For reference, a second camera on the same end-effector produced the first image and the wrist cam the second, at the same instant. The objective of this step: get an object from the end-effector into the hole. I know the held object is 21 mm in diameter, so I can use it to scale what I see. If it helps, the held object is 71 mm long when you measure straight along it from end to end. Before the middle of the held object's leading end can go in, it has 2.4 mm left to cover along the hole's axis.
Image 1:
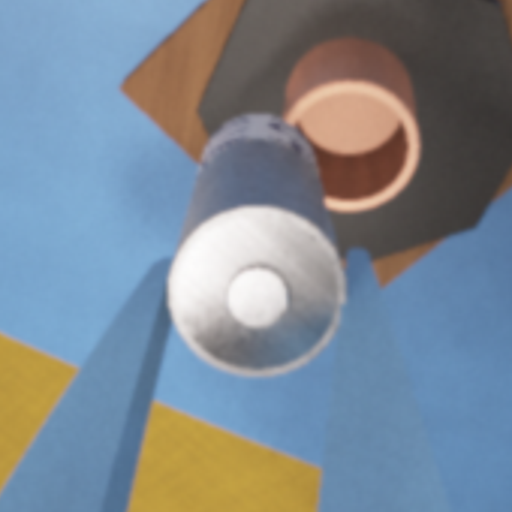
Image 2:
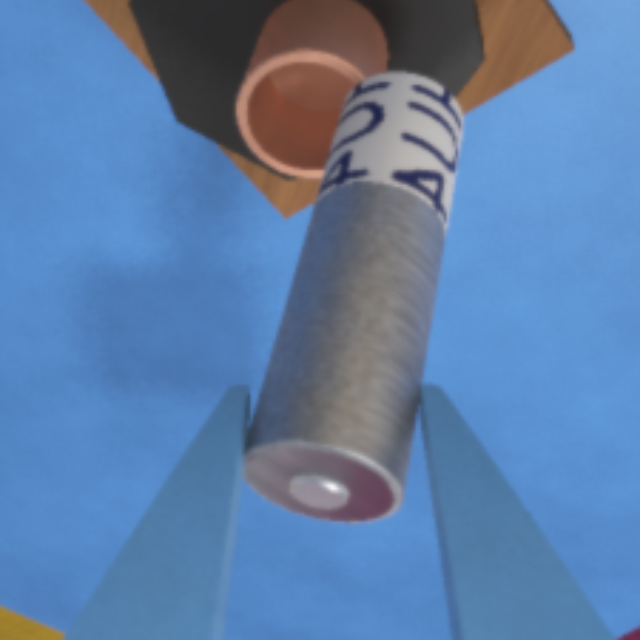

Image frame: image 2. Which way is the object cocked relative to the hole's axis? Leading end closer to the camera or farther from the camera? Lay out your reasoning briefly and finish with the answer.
If it were straight, the object would be seen about 29° from end-on
It's seen about 42° from end-on
Its back end leans 42 - 29 = 13° farther from the camera, so its leading end points closer to the camera
Answer: closer

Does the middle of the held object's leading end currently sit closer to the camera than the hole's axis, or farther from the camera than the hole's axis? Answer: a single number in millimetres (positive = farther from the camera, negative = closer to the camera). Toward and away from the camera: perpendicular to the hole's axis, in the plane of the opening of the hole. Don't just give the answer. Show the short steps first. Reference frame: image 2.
Image 2: leading end at (402, 119), hole at (307, 118)
Image 1: leading end at (258, 170), hole at (349, 148)
Let g be the gap along the axis, d the offset away from image 2's camera, and s the offset to the right in image 2
s ≈ 16.4 mm
In image 2 it looks -3.6 mm out along the axis: 0.5 g + 0.86 d - 0.09 s = -3.6
In image 1 it looks 4.0 mm out along the axis: 0.39 g - 0.92 d - 0.03 s = 4.0
Solving: g = 2.4 mm, d = -3.9 mm
Answer: -3.9

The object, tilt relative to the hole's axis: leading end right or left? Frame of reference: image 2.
right

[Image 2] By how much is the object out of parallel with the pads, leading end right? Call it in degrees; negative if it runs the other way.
12

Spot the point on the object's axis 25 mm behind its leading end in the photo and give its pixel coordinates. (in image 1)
(257, 203)

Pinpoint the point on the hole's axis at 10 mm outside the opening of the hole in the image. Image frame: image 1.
(349, 170)

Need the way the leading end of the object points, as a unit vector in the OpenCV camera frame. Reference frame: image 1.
[-0.20, -0.31, 0.93]

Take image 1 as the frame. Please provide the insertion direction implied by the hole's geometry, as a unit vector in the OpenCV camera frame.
[-0.11, -0.51, 0.85]

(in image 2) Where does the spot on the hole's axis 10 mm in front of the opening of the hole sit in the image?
(300, 147)

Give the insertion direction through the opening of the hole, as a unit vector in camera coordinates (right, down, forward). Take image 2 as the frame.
[0.12, -0.61, 0.79]

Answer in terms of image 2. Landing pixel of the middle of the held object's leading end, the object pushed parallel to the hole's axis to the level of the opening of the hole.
(403, 112)

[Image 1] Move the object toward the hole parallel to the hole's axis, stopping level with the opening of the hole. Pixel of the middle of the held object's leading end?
(259, 165)
